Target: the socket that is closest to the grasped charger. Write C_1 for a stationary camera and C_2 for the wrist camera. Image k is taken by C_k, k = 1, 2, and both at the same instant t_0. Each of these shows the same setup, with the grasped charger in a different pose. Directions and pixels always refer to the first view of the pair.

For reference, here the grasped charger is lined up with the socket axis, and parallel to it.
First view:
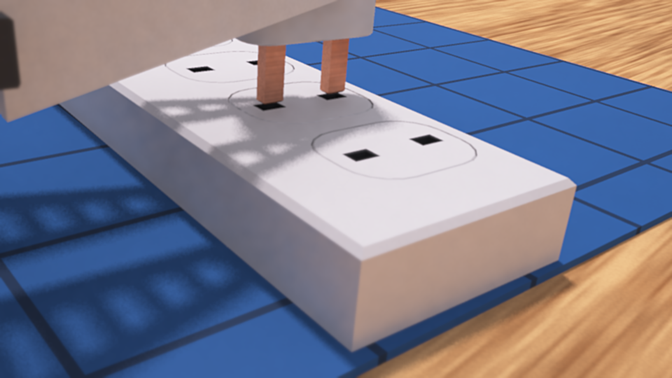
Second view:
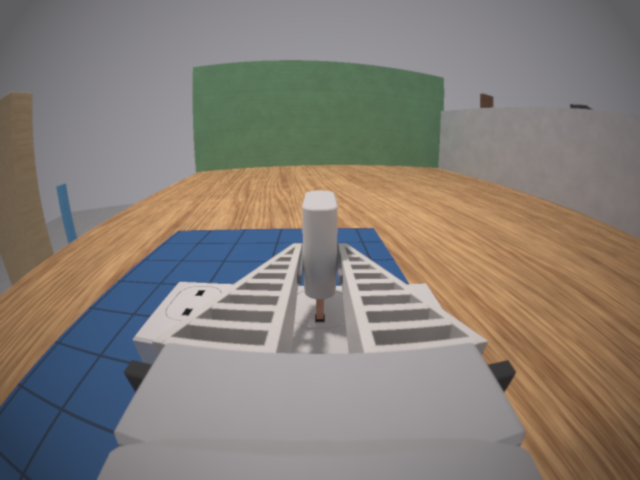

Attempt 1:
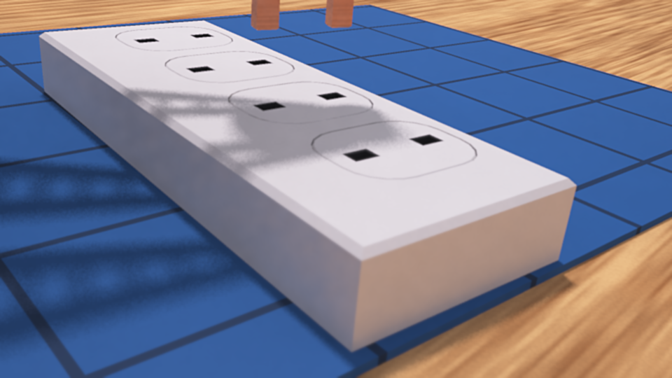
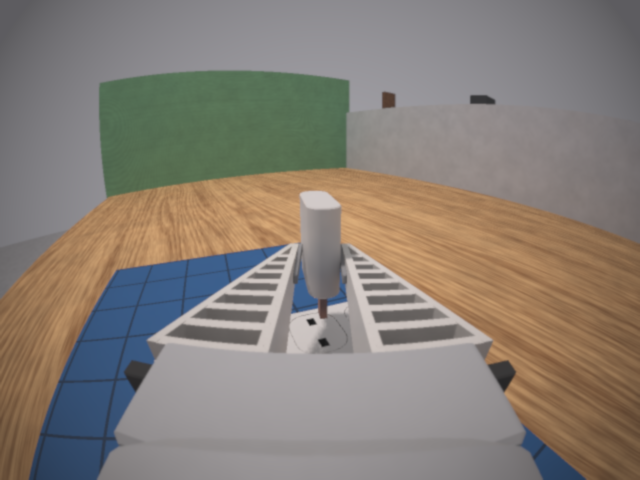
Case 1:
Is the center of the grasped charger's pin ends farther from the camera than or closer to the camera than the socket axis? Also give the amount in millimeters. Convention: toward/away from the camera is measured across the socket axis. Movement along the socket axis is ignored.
1.8 mm closer
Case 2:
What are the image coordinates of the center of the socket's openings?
(301, 100)
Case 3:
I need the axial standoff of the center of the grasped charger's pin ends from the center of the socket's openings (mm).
21.4
